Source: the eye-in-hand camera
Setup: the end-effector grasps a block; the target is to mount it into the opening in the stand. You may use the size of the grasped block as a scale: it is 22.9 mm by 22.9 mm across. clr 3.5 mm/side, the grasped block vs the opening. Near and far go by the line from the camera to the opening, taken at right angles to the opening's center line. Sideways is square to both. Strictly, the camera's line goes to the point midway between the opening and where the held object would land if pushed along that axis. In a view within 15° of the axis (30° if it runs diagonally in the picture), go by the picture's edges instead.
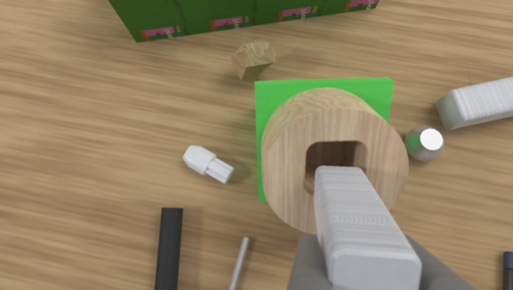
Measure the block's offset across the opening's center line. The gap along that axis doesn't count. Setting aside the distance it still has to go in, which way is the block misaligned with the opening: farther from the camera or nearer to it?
Farther

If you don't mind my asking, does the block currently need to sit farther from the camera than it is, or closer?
closer

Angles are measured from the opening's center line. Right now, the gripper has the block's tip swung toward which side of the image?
Right

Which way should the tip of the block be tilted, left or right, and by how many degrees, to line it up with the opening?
Left, 2 degrees

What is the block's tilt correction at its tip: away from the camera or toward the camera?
The tip needs 13° toward the camera.

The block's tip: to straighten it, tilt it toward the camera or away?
Toward, by 13°.

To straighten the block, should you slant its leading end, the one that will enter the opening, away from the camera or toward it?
toward
